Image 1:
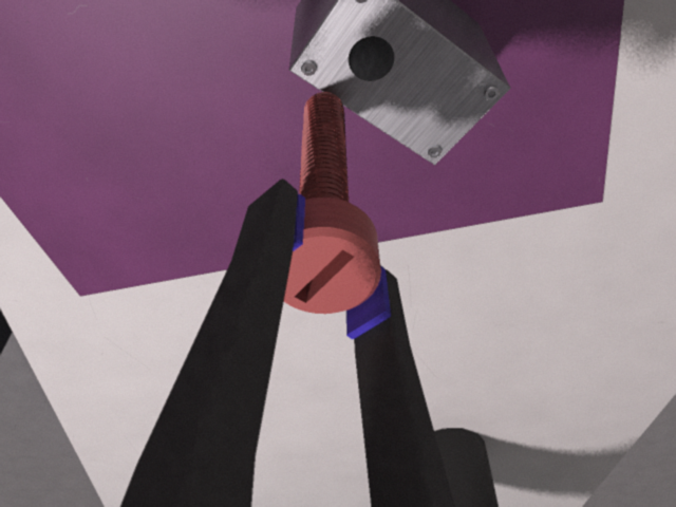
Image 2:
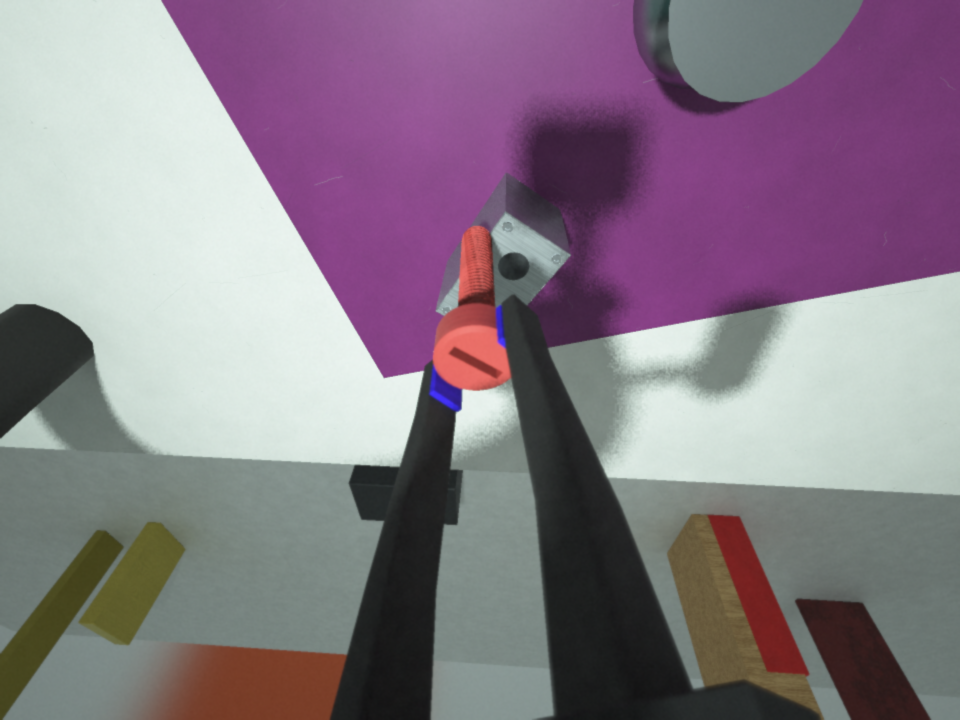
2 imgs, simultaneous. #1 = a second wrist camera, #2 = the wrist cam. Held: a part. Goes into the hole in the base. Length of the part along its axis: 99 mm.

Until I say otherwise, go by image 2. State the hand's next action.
Tilt the part's rear end 3° left, pivoting on its tip. Shift the part 20.6 mm right and 16.2 mm to the far side. Then slide it straight in.
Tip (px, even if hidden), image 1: (324, 110)
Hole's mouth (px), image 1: (371, 59)
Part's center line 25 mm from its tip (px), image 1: (324, 140)
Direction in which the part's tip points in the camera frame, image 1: [0.00, -0.65, 0.76]
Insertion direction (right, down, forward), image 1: [0.00, -0.69, 0.73]
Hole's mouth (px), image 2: (513, 266)
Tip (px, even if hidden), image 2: (477, 239)
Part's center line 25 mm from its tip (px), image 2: (476, 262)
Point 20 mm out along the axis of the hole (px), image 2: (513, 285)
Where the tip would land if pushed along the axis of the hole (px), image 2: (477, 237)
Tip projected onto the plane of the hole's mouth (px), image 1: (324, 106)
